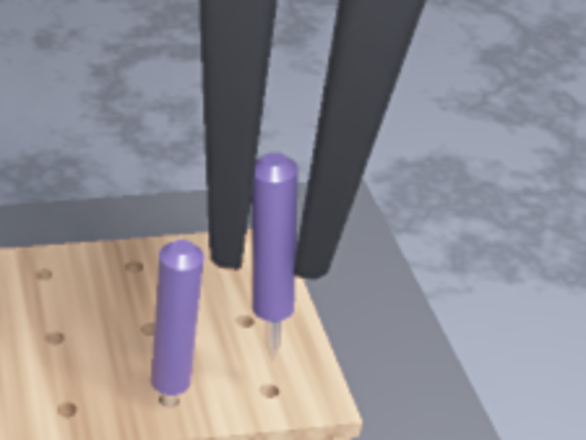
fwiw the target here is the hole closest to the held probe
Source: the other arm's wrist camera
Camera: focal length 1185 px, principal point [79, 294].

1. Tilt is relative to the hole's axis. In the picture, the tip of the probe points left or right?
right
